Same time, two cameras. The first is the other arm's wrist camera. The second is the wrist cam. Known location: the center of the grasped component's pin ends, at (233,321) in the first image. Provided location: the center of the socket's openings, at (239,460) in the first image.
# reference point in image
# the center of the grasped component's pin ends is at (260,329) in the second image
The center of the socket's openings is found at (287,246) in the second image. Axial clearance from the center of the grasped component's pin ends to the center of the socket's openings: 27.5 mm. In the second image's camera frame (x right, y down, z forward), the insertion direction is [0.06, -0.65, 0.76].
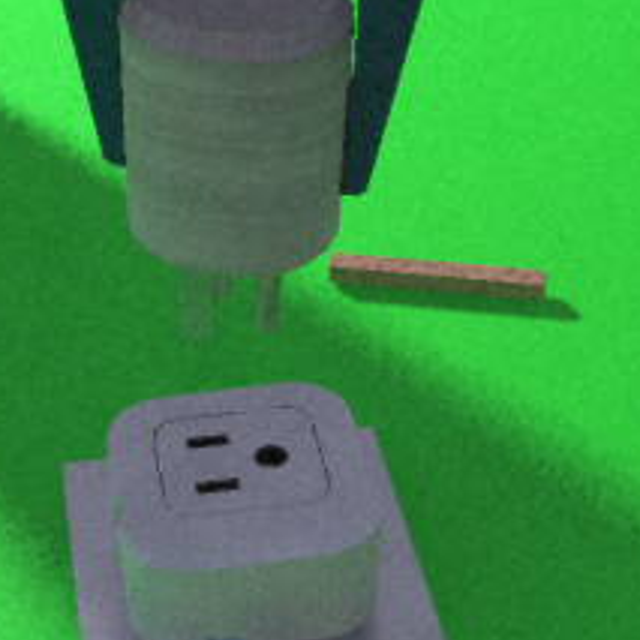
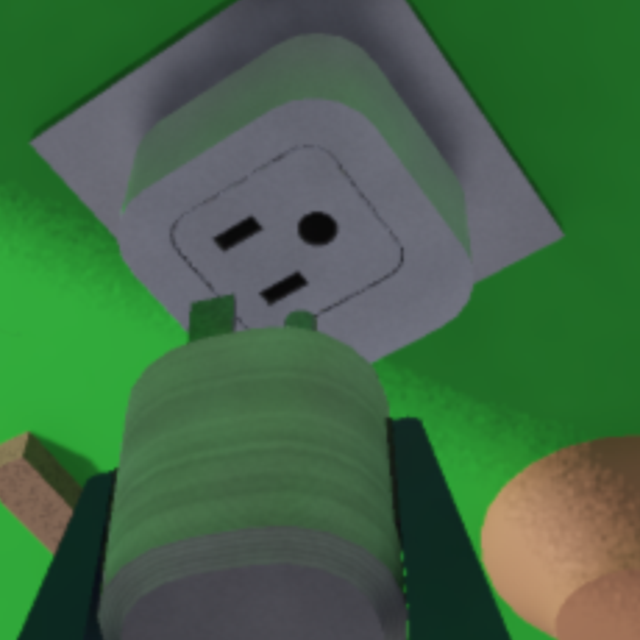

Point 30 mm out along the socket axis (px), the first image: (236,326)
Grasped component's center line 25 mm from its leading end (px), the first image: (235,194)
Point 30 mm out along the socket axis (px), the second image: (279,363)
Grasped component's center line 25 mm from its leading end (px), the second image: (257,445)
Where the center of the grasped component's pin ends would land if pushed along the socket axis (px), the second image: (269,224)
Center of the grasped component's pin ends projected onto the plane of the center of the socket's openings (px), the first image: (236,442)

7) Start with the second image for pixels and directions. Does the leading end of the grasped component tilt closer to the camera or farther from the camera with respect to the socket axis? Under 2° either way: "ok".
ok

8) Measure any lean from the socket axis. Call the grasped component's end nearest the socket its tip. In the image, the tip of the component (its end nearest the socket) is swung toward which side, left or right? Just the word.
left

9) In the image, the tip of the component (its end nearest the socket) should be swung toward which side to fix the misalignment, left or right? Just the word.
right

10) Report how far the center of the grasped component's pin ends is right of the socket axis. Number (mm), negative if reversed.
-3.0

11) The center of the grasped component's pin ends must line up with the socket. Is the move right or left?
Right

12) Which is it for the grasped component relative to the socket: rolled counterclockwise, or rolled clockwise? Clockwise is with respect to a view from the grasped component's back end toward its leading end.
Clockwise

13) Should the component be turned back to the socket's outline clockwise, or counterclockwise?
counterclockwise

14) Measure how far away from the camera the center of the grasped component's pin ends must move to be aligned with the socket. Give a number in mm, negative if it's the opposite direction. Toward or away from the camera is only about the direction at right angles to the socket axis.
+4.0

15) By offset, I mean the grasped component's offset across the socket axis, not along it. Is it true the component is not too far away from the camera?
Yes

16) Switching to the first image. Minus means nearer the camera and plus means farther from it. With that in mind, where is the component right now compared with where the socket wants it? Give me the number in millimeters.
+5.0 mm

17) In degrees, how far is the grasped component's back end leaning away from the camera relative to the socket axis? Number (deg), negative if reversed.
-1
